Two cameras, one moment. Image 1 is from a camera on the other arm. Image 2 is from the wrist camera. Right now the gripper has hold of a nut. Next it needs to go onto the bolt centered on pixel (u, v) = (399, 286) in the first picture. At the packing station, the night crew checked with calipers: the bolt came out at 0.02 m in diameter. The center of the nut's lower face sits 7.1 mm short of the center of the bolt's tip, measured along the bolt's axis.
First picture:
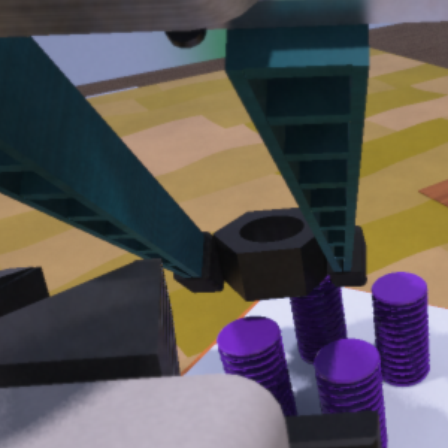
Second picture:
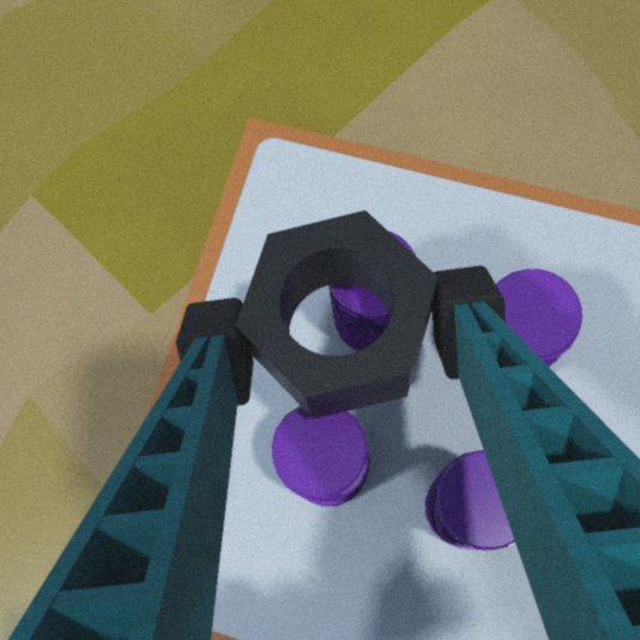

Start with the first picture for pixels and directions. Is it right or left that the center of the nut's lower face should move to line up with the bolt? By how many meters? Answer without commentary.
0.0392 m right
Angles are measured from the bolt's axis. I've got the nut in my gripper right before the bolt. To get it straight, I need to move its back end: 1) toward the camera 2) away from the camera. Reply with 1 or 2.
1
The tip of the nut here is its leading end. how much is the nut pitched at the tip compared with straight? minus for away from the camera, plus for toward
+4°
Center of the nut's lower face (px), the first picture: [279, 274]
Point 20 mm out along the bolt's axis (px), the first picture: [396, 235]
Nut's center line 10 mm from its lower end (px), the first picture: [275, 248]
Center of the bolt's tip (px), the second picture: [534, 312]
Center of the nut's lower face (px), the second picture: [341, 331]
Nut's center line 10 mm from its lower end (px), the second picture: [338, 314]
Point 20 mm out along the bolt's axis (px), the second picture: [556, 281]
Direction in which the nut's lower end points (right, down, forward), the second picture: [0.09, 0.29, 0.95]
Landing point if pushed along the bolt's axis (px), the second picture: [342, 340]
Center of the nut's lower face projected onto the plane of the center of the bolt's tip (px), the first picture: [283, 292]
